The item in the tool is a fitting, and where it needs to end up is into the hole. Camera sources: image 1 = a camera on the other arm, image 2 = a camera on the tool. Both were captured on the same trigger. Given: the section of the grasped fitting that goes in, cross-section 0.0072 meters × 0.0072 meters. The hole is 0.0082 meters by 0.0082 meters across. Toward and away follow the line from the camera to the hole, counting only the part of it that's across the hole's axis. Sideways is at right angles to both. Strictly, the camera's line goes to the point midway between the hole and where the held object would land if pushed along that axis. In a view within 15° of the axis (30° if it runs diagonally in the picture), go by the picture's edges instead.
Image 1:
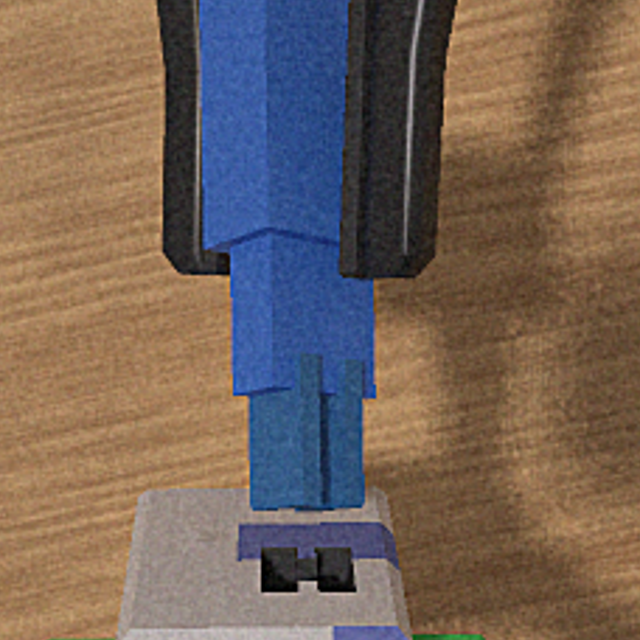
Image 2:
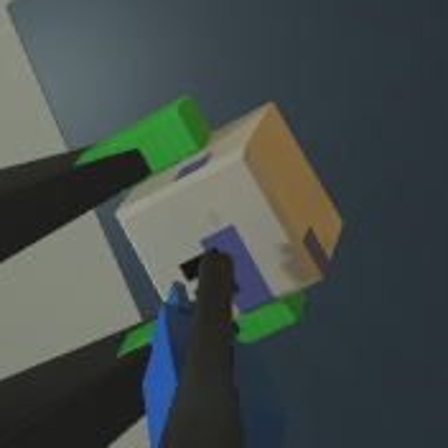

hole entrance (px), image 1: x=307, y=569
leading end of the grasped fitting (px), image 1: x=307, y=508
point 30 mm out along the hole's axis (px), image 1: x=309, y=248
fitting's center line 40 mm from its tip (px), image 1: x=298, y=58
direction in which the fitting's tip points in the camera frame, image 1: [0.02, 1.00, -0.02]
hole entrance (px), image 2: x=209, y=278
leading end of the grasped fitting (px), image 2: x=185, y=308
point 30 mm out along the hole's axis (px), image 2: x=143, y=404
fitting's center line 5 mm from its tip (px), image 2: x=188, y=319
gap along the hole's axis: 7.3 mm
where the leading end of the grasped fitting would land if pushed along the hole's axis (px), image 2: x=200, y=282
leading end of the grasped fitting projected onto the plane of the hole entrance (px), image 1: x=306, y=580

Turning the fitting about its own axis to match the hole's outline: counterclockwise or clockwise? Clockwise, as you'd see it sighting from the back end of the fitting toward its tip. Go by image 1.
clockwise

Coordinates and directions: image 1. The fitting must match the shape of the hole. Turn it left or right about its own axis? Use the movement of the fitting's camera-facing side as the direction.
left

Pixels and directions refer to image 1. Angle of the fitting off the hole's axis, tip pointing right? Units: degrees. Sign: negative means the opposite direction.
1.4

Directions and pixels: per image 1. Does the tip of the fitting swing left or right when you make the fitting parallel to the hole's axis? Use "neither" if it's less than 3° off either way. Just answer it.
neither

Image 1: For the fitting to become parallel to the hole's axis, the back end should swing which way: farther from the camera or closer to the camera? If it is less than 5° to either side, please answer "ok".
closer

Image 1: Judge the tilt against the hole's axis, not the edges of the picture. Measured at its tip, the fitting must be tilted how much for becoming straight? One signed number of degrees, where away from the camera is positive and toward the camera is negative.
+30.9°

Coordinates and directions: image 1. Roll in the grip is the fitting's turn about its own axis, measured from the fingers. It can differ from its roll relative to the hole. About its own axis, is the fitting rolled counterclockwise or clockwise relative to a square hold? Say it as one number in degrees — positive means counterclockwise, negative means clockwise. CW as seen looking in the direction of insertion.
-16.1

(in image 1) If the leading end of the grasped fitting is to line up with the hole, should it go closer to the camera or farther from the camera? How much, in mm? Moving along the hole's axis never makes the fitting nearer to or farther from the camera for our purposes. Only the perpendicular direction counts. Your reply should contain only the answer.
farther, 2.1 mm

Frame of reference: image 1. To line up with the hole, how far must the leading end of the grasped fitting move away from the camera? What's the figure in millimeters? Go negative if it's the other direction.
2.1

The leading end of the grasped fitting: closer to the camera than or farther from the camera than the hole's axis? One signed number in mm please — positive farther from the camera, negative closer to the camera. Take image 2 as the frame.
1.8

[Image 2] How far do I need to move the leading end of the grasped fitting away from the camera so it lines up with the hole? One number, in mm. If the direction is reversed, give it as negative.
-1.8

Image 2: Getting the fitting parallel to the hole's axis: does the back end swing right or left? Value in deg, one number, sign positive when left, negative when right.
14.7

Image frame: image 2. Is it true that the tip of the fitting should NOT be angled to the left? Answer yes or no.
yes
